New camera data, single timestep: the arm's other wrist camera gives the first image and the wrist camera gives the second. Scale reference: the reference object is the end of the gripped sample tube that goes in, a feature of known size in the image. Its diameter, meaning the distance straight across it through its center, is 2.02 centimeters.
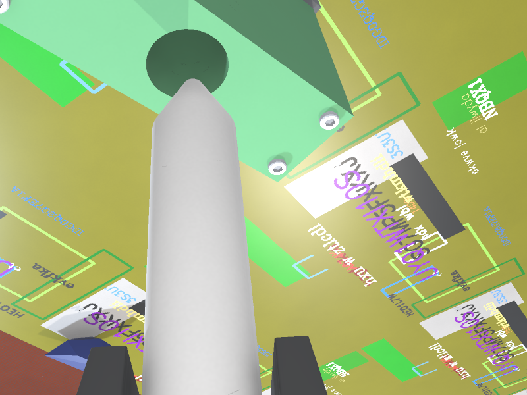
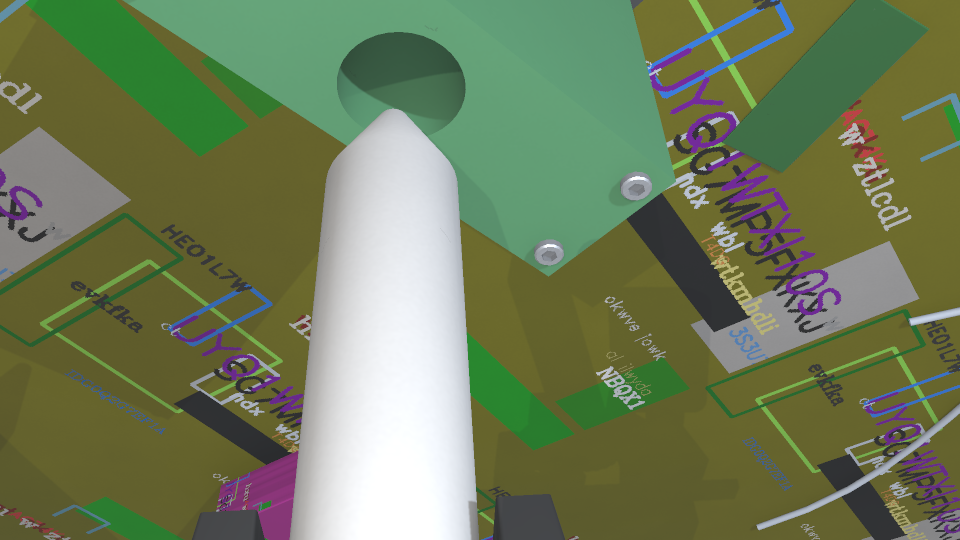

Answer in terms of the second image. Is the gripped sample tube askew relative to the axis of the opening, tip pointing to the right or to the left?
Left

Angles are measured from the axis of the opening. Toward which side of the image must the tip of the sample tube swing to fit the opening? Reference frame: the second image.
Right

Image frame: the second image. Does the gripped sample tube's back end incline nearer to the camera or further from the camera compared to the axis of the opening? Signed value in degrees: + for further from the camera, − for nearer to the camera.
-3

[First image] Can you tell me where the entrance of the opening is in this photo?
(187, 66)

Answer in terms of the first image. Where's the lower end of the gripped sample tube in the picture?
(193, 86)

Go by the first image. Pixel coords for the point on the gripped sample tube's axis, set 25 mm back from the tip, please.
(195, 152)

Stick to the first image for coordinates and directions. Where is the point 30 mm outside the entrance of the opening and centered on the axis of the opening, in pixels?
(192, 136)

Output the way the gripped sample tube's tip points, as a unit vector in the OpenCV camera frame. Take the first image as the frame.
[-0.10, -0.74, 0.66]

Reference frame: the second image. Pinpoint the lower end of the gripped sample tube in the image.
(393, 121)

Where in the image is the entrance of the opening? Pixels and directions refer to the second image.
(401, 88)

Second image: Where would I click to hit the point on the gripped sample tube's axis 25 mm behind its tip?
(391, 217)

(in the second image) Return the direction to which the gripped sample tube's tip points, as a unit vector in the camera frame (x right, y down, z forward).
[-0.05, -0.68, 0.73]

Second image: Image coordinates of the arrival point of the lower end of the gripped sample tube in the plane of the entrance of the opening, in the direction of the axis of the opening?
(395, 88)

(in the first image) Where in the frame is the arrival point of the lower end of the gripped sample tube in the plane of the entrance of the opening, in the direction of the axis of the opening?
(191, 65)

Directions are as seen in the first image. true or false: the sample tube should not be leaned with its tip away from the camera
false
